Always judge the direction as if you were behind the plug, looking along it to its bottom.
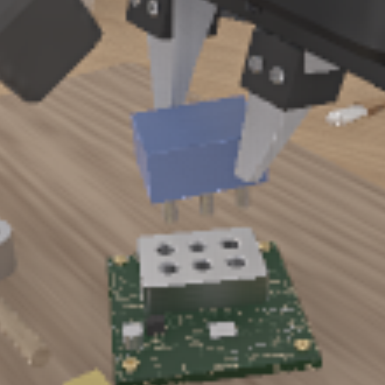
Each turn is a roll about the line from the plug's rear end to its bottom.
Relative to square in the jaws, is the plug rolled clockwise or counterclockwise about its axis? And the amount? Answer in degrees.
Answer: clockwise, 27.1°

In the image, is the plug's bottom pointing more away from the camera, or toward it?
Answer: away
